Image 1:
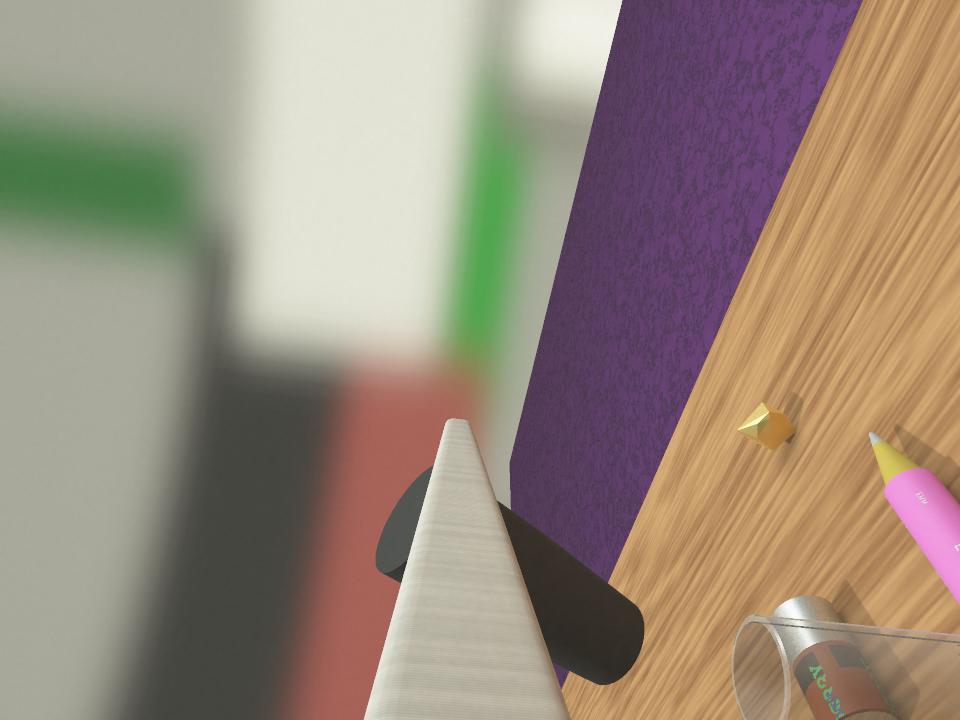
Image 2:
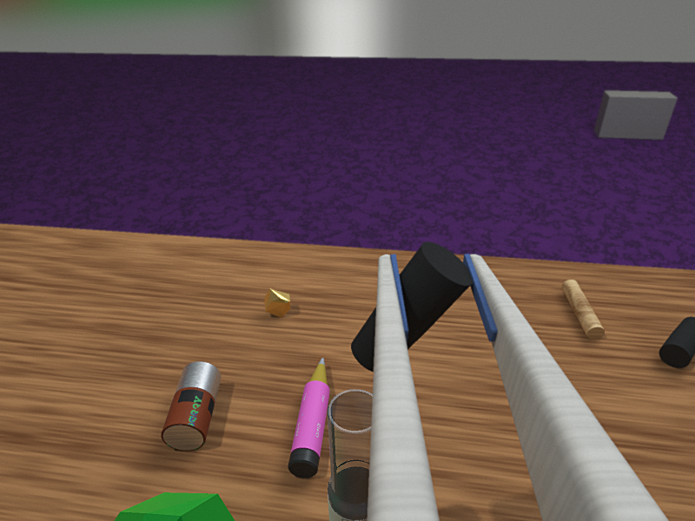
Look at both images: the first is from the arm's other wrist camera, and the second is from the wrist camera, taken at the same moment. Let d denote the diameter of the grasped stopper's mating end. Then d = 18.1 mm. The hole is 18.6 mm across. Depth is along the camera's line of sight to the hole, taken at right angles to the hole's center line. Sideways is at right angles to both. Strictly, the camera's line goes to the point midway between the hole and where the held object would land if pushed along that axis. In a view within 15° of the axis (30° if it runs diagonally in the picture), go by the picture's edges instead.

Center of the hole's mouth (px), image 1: [757, 675]
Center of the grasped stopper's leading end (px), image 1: [611, 641]
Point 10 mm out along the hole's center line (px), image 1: [704, 670]
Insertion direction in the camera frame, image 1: [0.99, 0.12, 0.07]
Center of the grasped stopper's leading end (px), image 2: [369, 355]
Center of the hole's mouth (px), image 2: [355, 410]
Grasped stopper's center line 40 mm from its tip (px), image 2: [438, 273]
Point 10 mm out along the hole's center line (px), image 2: [354, 392]
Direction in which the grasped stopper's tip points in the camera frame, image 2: [-0.51, 0.72, 0.47]
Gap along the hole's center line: 29 mm
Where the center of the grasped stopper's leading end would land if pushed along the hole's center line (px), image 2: [369, 409]
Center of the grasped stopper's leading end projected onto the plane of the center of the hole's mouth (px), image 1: [766, 655]

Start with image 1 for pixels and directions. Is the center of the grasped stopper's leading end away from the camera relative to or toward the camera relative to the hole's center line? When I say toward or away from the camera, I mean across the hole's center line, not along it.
Toward

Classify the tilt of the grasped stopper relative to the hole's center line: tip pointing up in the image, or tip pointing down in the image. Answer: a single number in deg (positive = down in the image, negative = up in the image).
20

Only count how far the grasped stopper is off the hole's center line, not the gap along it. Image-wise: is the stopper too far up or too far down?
Too far up

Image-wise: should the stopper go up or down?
Down

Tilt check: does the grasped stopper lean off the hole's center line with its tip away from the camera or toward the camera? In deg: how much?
Away, 25°

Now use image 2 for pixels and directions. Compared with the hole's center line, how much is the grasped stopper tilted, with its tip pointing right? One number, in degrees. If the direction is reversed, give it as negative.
-32

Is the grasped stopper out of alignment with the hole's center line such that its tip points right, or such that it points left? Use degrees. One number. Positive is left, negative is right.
32

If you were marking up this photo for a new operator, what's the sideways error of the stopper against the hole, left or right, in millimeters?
Right, 5 mm

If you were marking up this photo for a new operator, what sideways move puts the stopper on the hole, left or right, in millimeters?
Left, 5 mm
